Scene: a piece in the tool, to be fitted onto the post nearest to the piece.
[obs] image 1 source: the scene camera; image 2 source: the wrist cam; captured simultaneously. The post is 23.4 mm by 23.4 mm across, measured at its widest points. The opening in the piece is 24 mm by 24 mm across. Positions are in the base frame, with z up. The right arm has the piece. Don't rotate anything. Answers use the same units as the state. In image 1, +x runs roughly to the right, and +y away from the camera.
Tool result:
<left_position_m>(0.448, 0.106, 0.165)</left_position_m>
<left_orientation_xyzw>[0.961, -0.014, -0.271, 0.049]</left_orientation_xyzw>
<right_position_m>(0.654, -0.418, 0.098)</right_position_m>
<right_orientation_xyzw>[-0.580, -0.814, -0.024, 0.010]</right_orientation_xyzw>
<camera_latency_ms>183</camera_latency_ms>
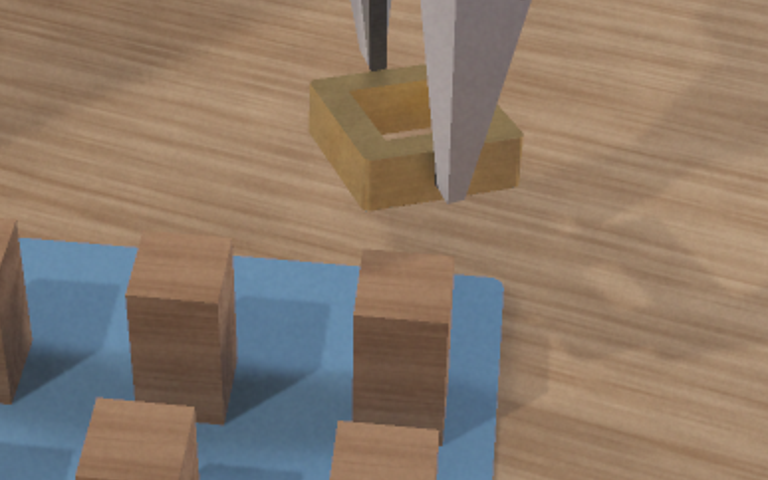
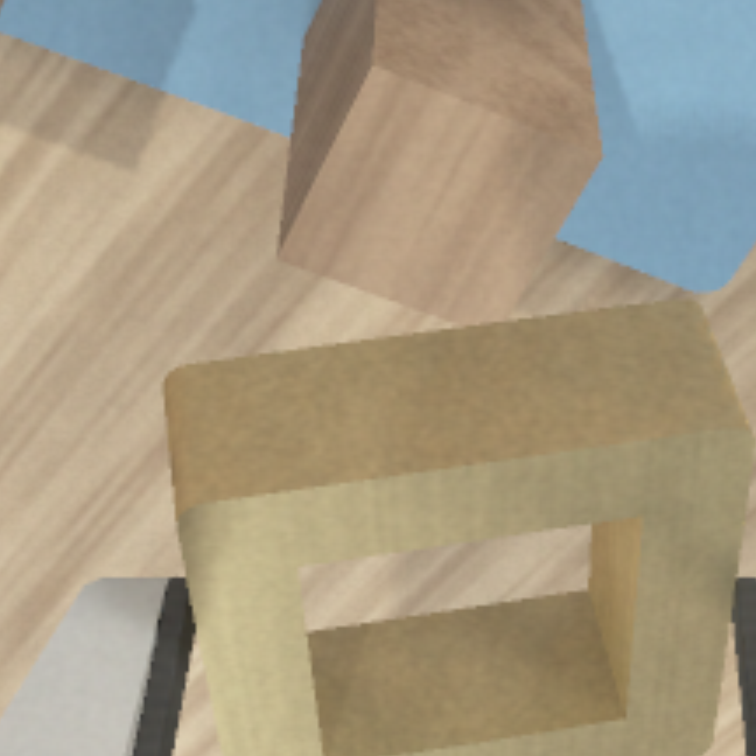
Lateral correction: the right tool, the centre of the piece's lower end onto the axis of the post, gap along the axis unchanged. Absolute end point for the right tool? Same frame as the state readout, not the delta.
(0.653, -0.419, 0.098)
